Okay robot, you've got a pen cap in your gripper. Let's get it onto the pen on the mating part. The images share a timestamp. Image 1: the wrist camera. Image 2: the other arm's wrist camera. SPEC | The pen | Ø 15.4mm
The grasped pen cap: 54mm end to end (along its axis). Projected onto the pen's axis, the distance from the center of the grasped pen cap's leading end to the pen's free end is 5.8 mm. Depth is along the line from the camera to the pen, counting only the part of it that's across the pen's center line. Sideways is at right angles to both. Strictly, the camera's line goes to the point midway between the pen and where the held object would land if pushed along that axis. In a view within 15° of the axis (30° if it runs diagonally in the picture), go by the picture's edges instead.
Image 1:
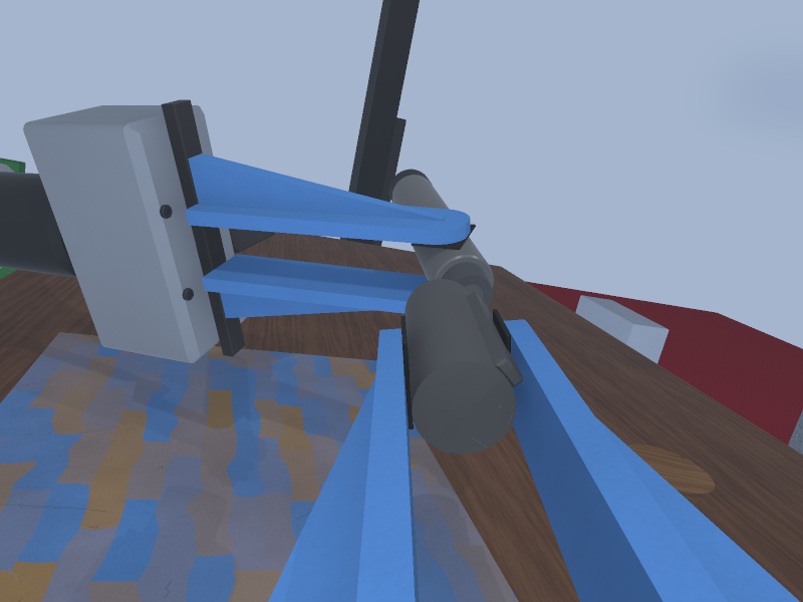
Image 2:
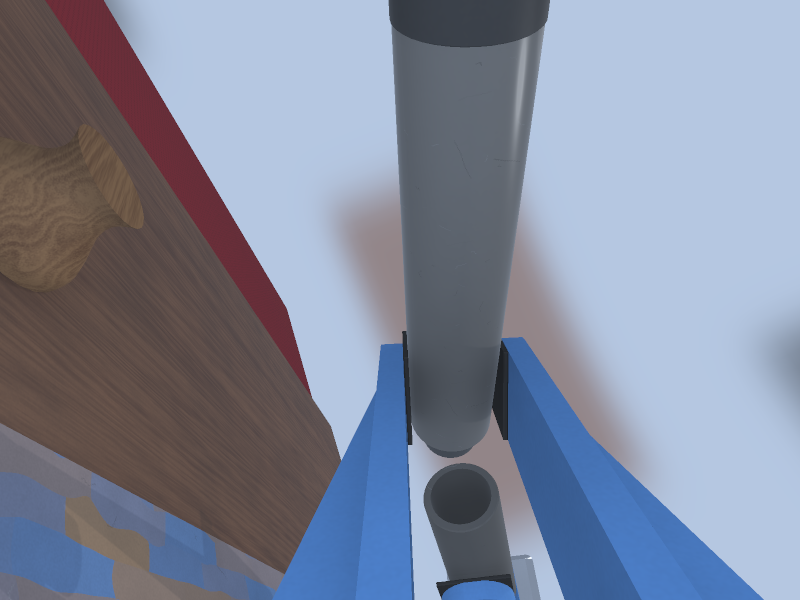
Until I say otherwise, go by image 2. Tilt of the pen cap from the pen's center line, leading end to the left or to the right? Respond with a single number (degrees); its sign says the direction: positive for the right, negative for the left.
-10
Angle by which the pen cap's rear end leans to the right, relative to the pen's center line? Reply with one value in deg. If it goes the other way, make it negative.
10
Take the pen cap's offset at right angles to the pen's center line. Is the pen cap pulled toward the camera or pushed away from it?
pulled
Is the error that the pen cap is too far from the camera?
No
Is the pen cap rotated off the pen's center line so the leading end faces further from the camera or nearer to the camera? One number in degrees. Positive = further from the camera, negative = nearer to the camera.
5
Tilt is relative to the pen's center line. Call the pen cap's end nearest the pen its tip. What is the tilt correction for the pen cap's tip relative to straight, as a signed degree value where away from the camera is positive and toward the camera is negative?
-5°
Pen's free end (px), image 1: (475, 304)
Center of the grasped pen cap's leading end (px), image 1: (440, 312)
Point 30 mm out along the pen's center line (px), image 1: (507, 360)
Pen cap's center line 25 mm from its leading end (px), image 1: (448, 347)
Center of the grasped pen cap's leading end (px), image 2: (460, 495)
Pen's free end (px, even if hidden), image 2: (449, 444)
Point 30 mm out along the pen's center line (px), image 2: (446, 493)
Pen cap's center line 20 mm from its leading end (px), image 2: (470, 533)
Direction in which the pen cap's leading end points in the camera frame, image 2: [-0.21, -0.76, -0.62]
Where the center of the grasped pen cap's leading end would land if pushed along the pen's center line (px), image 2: (461, 485)
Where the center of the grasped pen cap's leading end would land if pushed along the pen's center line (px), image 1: (435, 302)
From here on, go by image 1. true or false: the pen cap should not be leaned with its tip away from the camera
true
